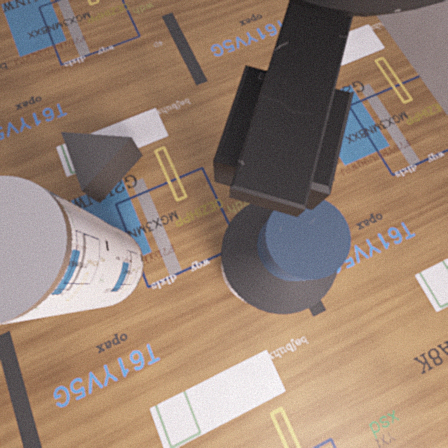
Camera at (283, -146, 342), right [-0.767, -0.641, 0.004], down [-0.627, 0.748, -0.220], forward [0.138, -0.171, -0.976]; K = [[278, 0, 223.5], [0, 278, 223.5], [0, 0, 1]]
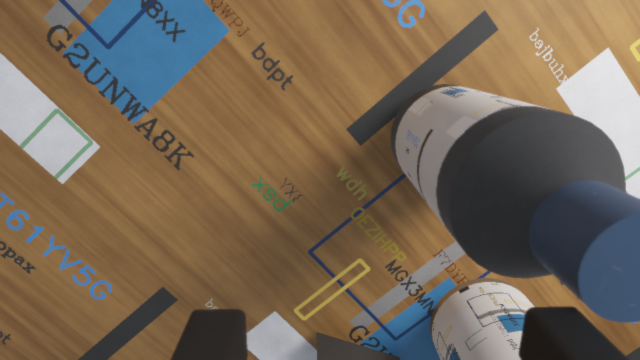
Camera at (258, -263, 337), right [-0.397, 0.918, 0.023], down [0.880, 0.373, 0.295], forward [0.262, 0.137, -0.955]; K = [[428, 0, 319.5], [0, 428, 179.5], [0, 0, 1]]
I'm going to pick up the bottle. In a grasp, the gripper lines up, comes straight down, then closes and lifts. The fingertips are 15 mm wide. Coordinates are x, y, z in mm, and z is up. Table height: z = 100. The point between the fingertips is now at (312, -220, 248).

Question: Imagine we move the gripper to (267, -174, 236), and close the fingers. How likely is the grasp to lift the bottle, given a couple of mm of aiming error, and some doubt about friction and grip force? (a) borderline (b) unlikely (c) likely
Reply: c
